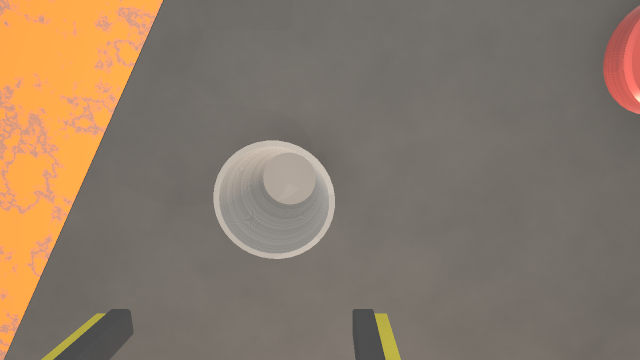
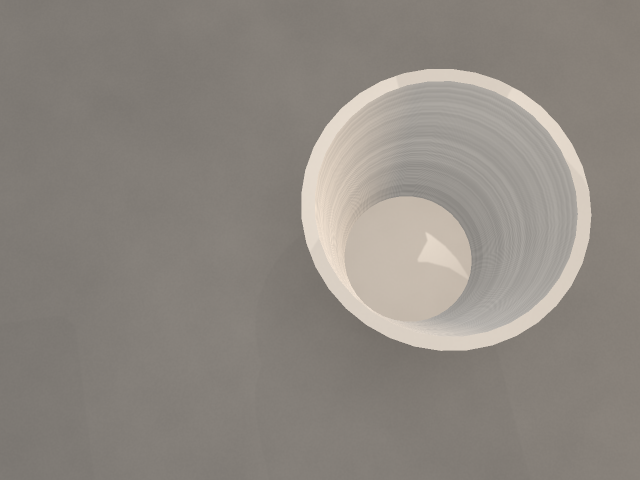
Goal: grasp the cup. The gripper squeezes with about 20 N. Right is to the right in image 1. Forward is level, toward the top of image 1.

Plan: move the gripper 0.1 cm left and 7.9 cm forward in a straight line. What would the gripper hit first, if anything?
Nothing
